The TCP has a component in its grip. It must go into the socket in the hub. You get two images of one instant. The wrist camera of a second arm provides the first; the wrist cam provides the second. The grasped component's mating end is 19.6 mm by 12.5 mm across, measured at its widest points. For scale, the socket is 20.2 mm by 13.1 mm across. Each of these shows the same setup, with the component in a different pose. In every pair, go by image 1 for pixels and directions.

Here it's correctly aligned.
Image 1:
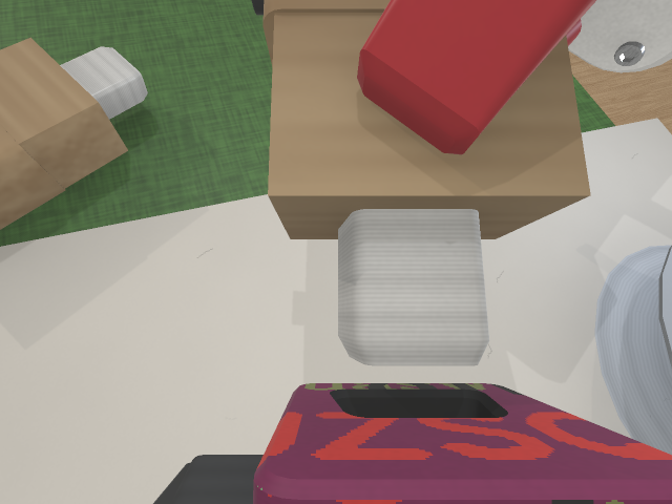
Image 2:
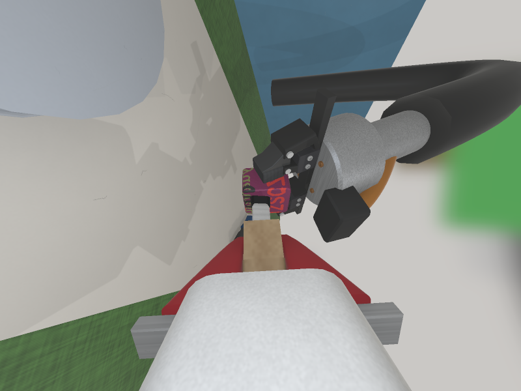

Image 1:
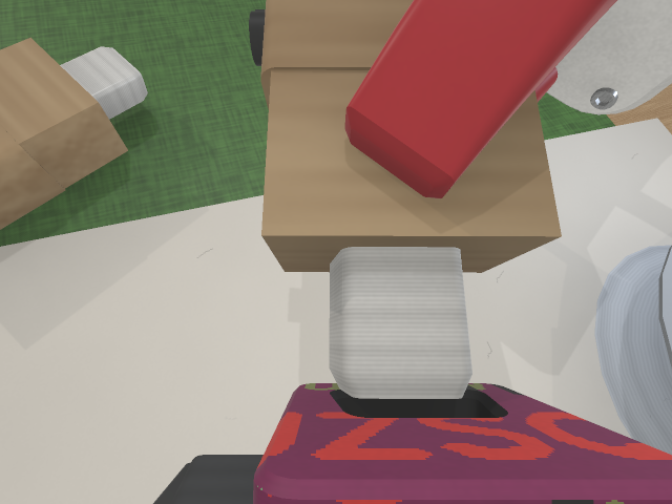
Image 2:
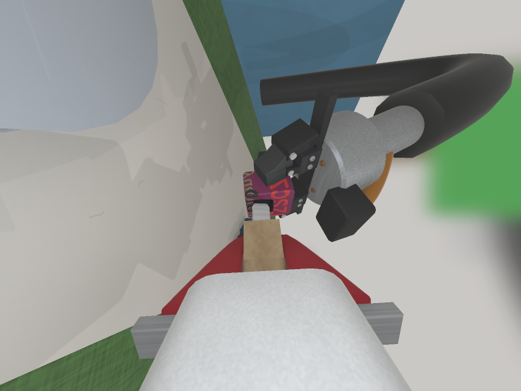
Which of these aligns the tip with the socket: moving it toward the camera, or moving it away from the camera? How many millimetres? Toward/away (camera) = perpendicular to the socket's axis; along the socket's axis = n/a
Toward, 2 mm

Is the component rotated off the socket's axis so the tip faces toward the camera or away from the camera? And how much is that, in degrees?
Toward, 4°

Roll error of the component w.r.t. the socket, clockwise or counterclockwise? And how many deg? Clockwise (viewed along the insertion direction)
0°
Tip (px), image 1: [400, 392]
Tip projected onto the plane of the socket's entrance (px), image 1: [401, 397]
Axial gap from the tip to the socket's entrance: 1 mm

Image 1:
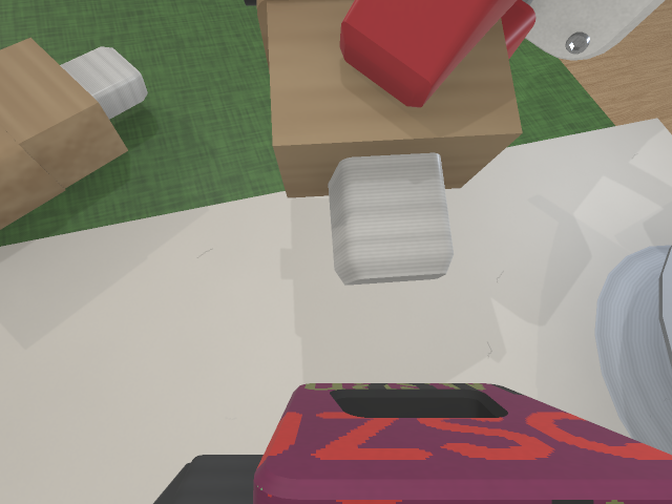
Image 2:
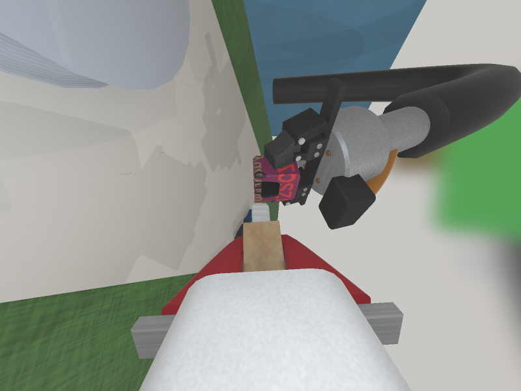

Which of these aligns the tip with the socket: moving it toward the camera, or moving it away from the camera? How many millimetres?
Toward, 9 mm

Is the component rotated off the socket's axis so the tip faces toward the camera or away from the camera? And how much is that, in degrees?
Away, 1°

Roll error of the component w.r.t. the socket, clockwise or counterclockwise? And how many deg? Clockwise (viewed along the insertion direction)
Counterclockwise, 2°
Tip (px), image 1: [396, 279]
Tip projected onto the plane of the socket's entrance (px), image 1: [400, 387]
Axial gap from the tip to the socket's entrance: 17 mm

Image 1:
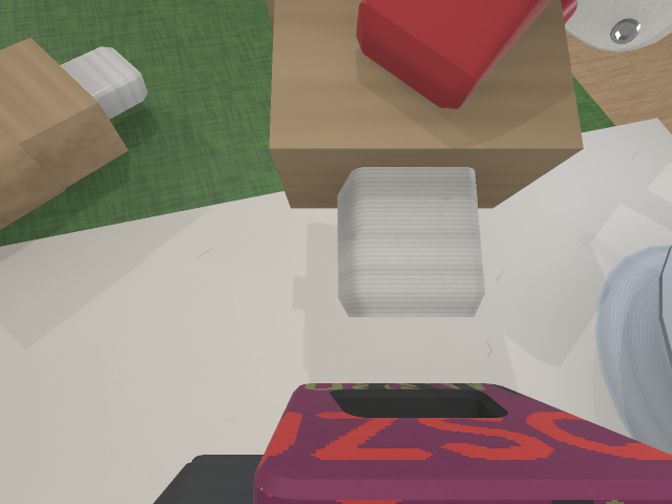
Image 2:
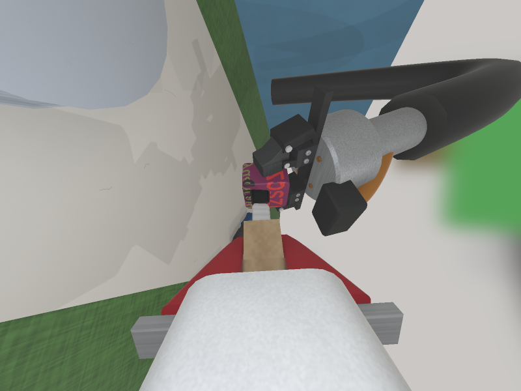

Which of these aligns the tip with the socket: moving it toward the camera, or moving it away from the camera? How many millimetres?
0 mm

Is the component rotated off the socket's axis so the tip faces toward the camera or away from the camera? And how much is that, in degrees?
0°

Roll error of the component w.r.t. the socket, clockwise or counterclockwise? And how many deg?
0°
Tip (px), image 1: [411, 317]
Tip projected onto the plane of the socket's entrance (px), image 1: [415, 401]
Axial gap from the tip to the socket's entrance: 11 mm

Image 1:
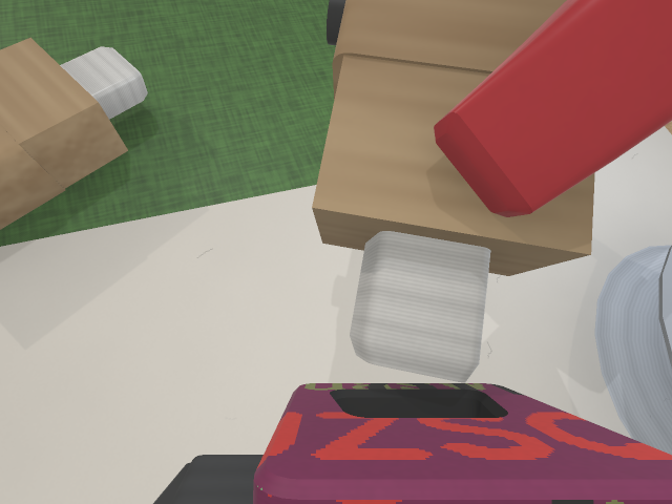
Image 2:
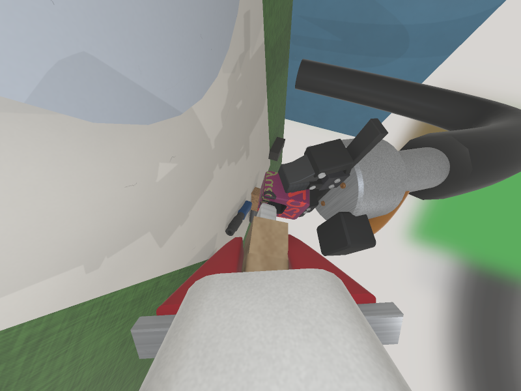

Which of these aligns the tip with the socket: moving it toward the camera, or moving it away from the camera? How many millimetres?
Toward, 7 mm

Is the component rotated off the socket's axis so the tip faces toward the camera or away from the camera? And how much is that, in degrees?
Toward, 2°

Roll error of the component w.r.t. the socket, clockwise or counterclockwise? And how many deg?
Clockwise, 3°
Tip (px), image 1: [410, 368]
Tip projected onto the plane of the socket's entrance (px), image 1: [411, 389]
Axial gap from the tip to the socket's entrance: 3 mm
